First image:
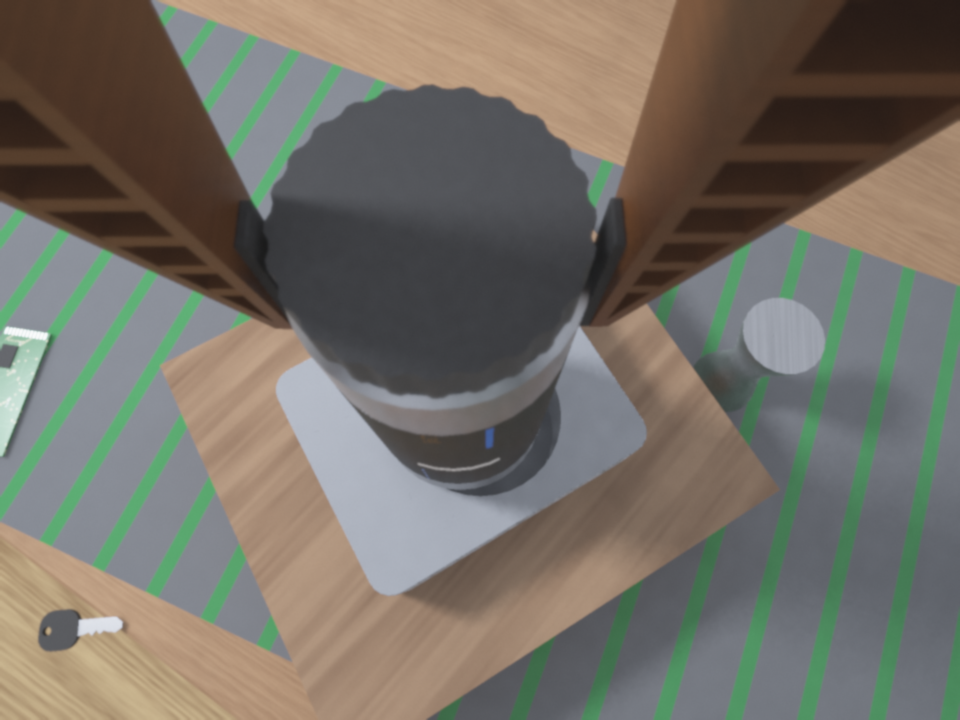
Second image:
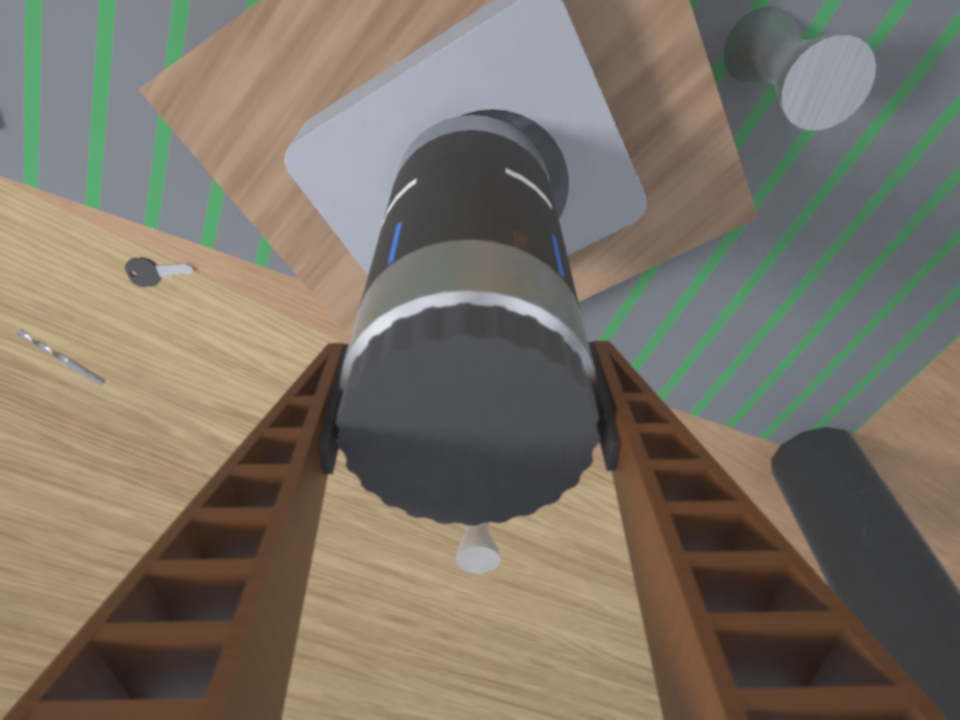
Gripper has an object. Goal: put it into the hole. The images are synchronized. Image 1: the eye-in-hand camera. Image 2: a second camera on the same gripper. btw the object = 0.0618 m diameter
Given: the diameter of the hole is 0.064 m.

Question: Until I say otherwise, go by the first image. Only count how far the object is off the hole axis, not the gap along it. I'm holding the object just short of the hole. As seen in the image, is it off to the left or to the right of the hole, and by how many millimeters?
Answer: To the left, 8 mm
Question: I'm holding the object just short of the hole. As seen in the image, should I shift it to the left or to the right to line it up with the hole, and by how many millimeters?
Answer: To the right, 8 mm
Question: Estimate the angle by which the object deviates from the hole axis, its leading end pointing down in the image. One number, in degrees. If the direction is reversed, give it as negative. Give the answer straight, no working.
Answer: 0
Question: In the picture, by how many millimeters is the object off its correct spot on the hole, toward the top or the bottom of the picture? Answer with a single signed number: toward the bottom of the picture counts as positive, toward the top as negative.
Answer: -1 mm
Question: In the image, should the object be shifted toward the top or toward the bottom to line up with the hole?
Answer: Toward the bottom
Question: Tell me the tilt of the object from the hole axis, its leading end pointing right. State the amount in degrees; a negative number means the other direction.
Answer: 1
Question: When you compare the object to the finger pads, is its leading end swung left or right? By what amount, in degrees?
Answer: right, 1 degree
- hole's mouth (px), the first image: x=480, y=414
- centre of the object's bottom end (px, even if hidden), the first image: x=461, y=409
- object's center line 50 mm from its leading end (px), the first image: x=454, y=372
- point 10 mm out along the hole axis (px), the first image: x=480, y=408
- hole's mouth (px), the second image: x=490, y=190
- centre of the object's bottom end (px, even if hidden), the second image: x=472, y=192
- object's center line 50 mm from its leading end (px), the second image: x=471, y=250
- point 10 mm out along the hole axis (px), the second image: x=491, y=200
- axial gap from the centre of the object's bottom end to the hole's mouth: 4 mm
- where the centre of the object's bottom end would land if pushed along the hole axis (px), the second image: x=472, y=188
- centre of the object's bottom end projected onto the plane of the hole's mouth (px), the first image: x=461, y=412
